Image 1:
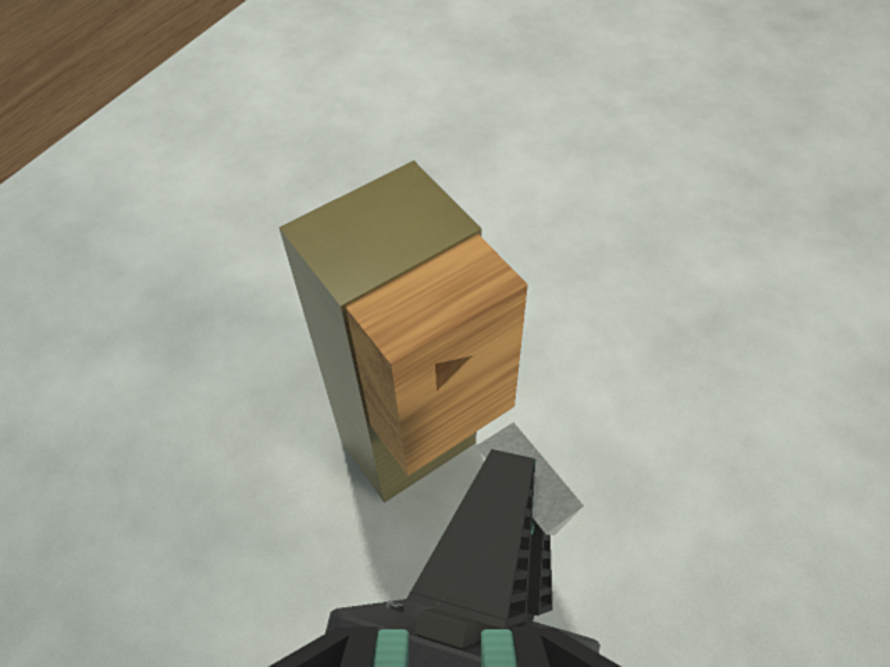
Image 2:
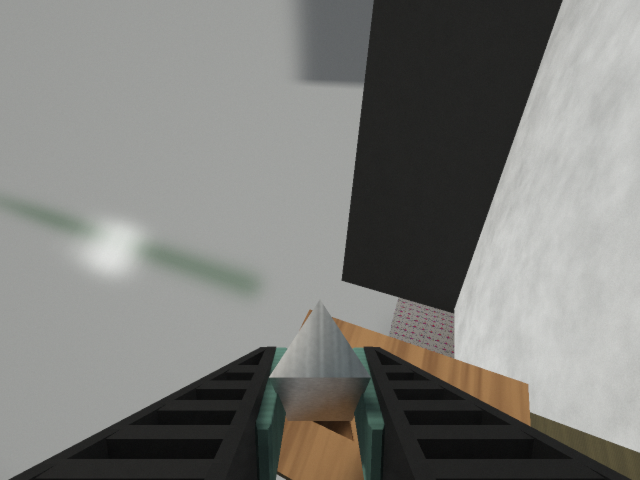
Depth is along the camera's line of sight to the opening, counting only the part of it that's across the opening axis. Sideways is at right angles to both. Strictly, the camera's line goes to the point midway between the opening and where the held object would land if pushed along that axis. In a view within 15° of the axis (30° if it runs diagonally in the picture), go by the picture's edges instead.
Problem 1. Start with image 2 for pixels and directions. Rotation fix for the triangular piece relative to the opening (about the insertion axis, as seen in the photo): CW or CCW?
CW
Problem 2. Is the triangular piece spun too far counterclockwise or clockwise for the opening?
Counterclockwise
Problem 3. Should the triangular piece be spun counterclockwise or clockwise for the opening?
Clockwise
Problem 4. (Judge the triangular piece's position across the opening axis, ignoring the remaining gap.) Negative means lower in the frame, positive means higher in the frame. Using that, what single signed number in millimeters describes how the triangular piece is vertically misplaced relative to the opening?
-3.4 mm
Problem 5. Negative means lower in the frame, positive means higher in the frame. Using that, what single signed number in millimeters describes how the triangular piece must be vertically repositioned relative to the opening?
+3.4 mm
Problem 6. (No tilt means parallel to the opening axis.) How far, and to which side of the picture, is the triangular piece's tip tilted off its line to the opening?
5.3° to the left
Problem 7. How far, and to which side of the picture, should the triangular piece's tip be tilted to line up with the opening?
5.3° to the right
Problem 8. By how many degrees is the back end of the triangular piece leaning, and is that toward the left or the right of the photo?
5.3°, toward the right.
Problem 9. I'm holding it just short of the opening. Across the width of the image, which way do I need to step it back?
To the right.
